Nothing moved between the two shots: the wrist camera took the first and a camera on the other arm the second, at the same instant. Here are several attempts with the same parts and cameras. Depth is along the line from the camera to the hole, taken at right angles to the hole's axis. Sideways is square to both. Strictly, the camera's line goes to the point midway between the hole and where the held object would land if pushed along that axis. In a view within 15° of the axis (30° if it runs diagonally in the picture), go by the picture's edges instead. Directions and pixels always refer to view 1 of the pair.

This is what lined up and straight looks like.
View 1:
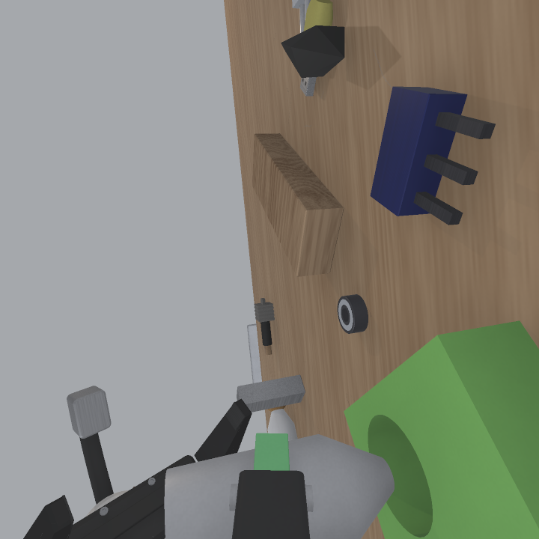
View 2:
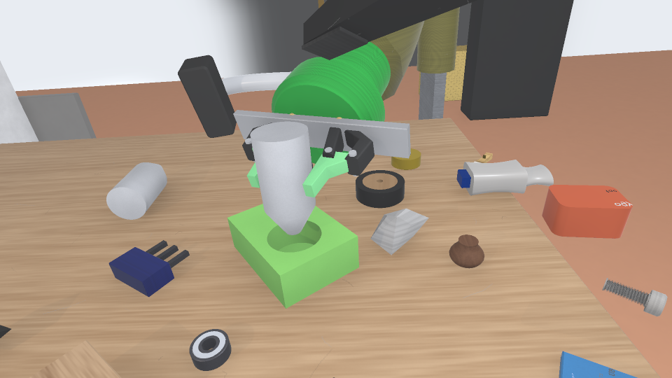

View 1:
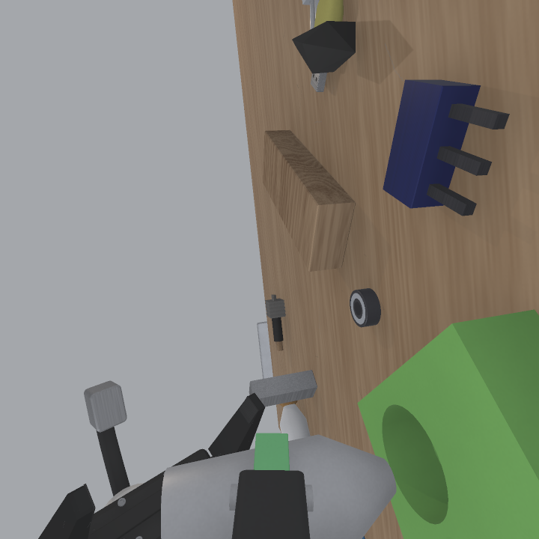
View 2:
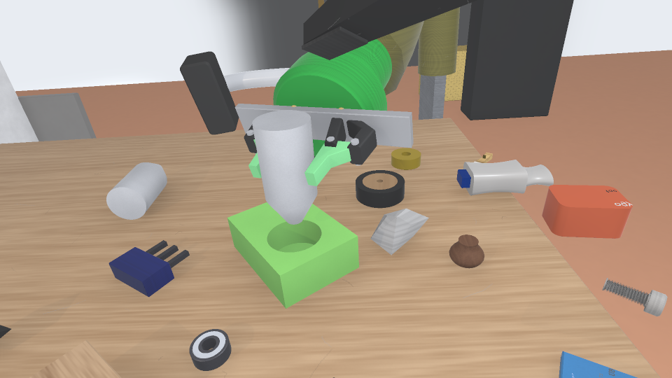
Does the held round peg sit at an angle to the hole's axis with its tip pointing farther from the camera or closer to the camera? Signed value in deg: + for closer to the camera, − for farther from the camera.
1.8
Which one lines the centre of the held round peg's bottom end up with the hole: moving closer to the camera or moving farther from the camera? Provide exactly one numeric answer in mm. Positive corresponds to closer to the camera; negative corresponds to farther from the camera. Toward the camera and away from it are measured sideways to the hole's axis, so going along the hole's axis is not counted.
-1
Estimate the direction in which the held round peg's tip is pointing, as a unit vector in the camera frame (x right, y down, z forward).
[0.98, -0.13, 0.18]

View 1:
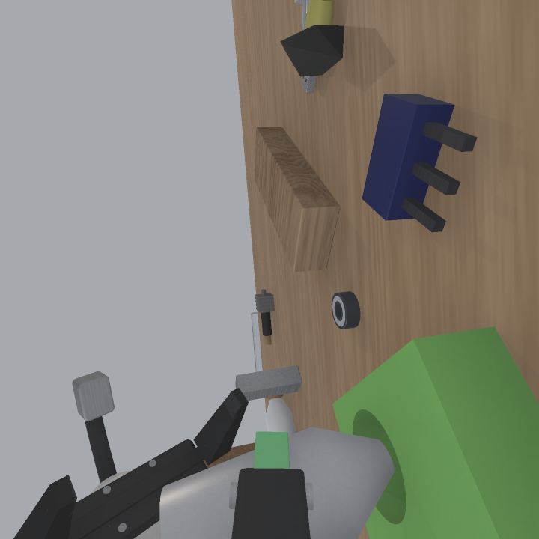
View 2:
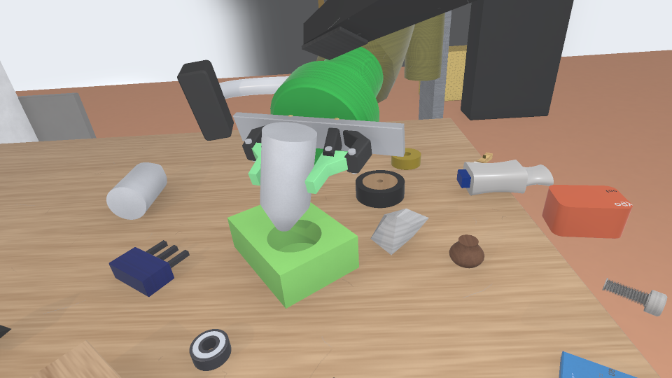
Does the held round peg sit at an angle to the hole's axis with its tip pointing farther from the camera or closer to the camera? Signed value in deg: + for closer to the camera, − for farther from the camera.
5.9
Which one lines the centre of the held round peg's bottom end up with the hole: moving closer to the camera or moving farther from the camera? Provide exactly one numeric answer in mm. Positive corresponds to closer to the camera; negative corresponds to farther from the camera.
-11
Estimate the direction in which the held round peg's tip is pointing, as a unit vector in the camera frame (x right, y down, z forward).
[0.94, -0.28, 0.20]

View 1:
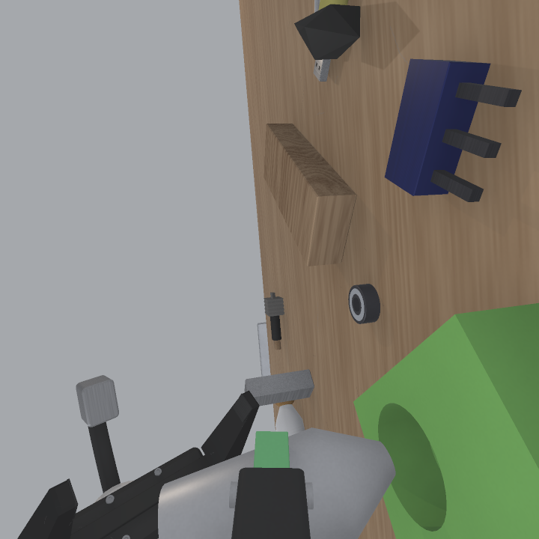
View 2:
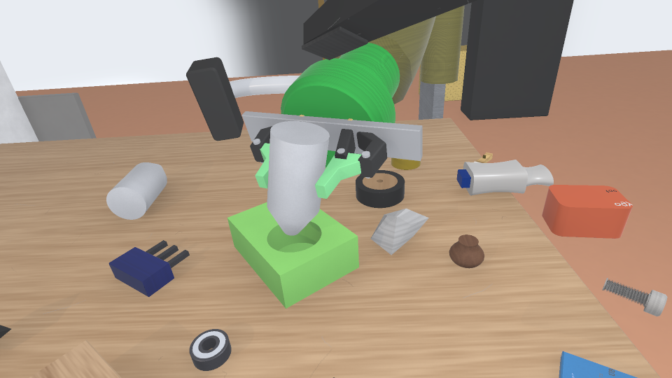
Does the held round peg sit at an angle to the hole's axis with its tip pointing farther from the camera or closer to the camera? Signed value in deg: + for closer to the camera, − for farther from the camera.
8.1
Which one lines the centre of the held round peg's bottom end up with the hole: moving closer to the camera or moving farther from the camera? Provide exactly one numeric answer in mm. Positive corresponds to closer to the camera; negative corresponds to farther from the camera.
2
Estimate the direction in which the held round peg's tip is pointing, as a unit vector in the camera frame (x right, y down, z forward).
[0.95, -0.28, 0.16]

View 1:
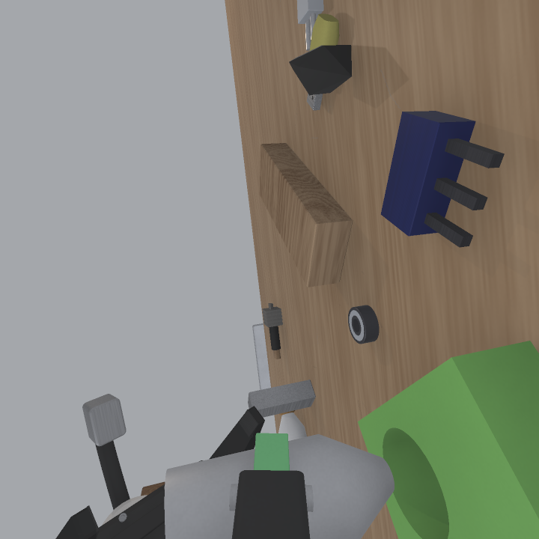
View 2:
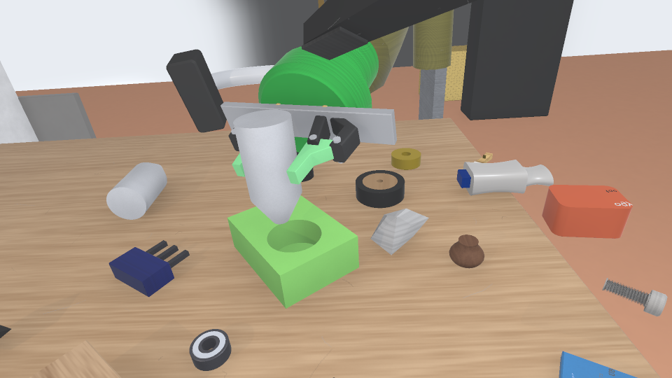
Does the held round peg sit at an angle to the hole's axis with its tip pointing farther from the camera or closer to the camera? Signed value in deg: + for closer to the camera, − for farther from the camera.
-1.1
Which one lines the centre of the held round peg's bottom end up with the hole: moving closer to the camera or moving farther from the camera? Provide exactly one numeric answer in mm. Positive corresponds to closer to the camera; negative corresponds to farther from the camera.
-7
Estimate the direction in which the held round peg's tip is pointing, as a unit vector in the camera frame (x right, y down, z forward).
[0.97, -0.11, 0.23]

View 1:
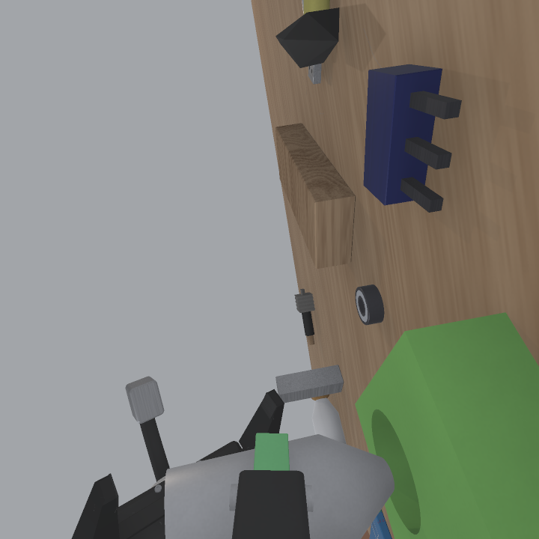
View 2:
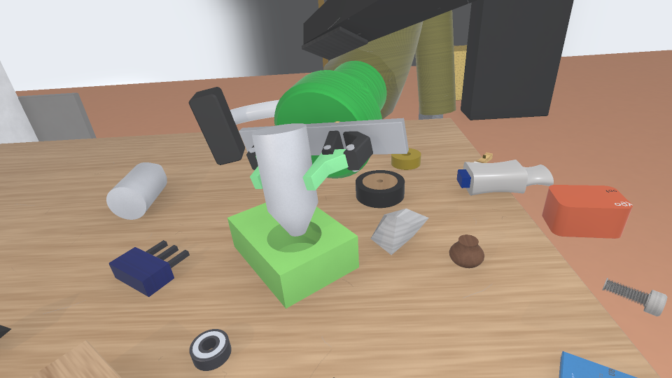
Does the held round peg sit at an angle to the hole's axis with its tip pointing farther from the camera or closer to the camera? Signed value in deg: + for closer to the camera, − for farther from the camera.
-10.6
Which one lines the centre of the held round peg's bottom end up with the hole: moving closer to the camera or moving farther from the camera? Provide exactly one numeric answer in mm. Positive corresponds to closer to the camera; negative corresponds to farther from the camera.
2
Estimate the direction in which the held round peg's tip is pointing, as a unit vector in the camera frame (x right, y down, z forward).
[0.97, -0.11, 0.23]
